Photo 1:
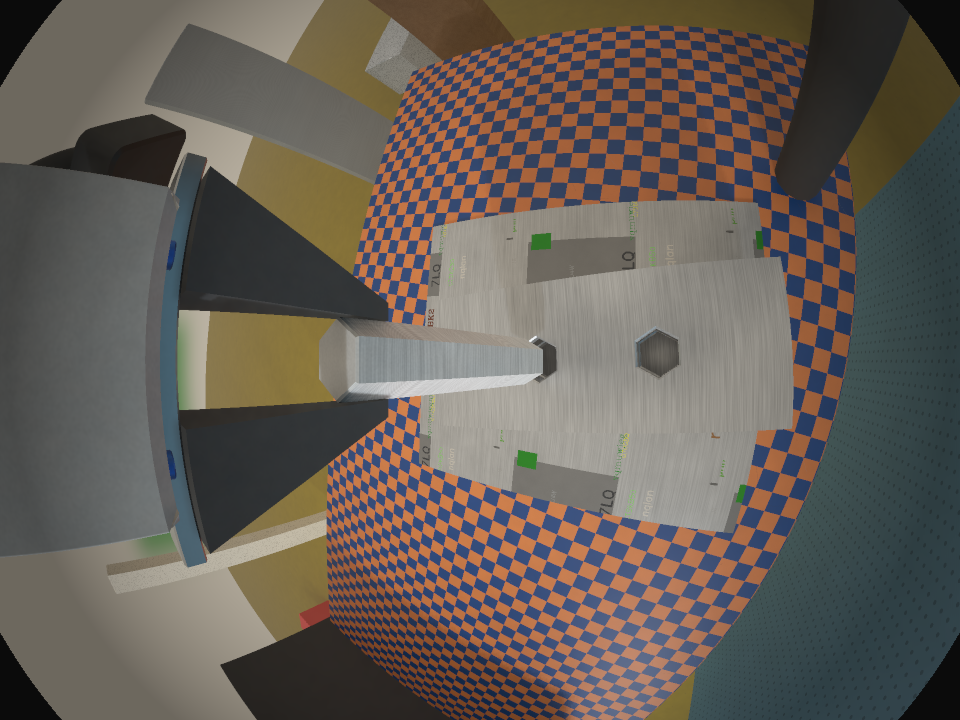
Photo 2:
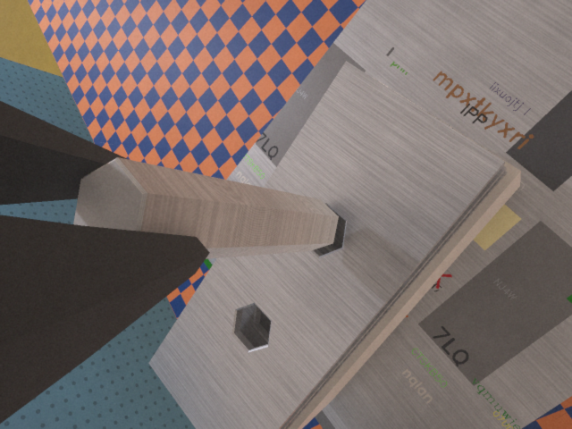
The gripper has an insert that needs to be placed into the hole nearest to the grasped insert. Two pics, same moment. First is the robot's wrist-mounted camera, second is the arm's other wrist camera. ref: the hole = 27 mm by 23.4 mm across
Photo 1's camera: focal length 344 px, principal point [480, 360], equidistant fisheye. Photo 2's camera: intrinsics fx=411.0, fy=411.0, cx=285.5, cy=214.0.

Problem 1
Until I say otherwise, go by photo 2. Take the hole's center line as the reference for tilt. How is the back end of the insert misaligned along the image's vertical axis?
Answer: Tilted up
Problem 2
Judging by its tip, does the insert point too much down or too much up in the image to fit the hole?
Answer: down
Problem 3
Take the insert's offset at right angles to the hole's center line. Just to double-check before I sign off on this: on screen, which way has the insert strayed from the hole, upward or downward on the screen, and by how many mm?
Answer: Upward, 2.8 mm
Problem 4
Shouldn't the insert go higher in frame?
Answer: No
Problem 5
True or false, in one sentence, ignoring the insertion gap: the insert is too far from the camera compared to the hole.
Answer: False, it is not too far from the camera.
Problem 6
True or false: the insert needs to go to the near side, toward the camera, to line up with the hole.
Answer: False
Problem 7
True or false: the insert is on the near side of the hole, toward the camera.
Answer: True
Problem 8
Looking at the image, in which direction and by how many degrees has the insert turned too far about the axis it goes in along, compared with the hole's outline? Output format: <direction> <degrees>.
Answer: clockwise 3
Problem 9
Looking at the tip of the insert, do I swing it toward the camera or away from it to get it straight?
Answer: Toward
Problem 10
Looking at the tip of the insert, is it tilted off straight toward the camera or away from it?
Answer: Away
